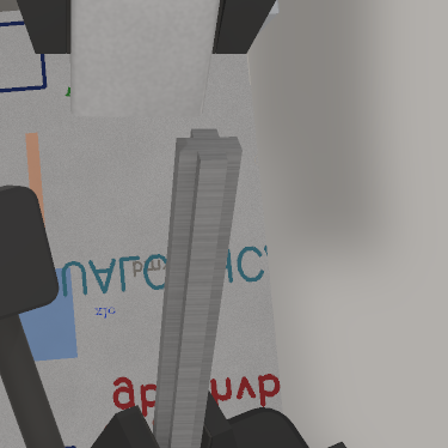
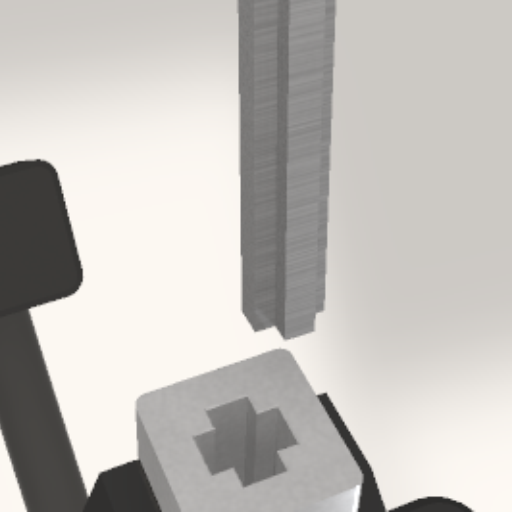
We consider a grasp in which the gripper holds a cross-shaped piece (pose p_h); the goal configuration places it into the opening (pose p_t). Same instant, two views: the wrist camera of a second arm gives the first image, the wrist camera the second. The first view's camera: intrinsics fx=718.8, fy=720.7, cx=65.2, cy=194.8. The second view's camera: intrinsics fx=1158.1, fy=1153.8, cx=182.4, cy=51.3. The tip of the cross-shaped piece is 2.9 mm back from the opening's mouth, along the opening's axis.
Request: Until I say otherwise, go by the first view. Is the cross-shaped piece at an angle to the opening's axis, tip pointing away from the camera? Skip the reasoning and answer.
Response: yes
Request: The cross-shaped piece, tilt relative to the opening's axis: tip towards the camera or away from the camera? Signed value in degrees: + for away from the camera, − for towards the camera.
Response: 6
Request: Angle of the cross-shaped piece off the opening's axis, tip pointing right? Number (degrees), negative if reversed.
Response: -2
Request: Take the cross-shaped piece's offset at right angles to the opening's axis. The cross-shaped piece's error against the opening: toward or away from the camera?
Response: Toward
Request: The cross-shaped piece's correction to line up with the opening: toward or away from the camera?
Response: Away
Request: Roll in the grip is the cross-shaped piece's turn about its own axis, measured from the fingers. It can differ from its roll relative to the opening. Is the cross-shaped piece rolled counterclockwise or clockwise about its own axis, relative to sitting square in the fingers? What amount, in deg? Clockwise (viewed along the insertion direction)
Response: 21 deg counterclockwise
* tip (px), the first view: (208, 143)
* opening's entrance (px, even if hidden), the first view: (132, 80)
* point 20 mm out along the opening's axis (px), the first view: (125, 180)
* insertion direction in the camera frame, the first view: [0.00, -0.75, -0.66]
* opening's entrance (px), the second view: (245, 438)
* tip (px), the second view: (283, 311)
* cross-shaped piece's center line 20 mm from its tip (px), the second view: (284, 173)
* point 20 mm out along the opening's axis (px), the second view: (250, 317)
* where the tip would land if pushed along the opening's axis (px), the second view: (281, 327)
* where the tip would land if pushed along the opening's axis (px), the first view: (211, 127)
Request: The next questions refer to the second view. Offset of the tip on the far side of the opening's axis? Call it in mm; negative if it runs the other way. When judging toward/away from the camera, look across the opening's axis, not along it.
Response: 15.6
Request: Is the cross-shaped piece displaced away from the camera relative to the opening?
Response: Yes
